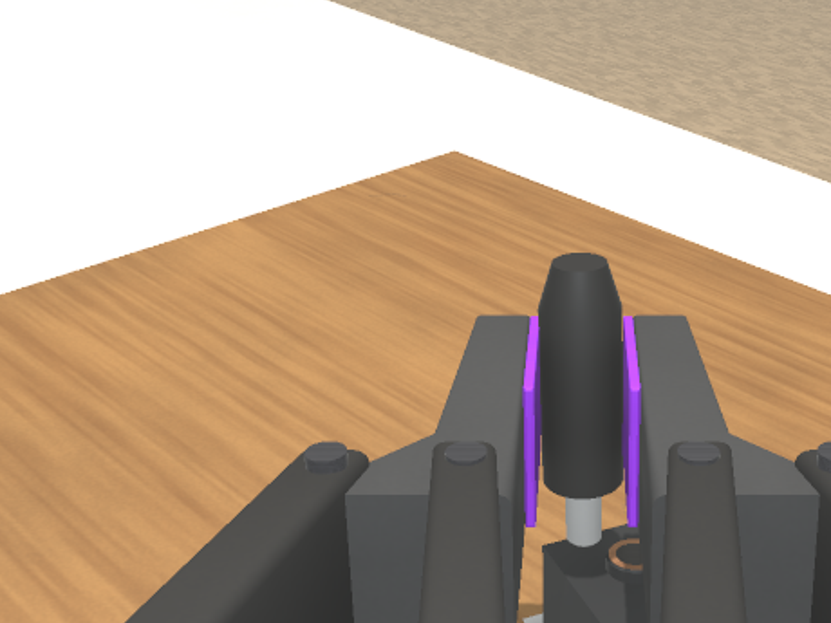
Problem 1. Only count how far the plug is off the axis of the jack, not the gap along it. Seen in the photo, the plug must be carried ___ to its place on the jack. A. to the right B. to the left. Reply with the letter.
A
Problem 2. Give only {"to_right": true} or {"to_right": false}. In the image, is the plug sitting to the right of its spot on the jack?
{"to_right": false}
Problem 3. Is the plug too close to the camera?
No.
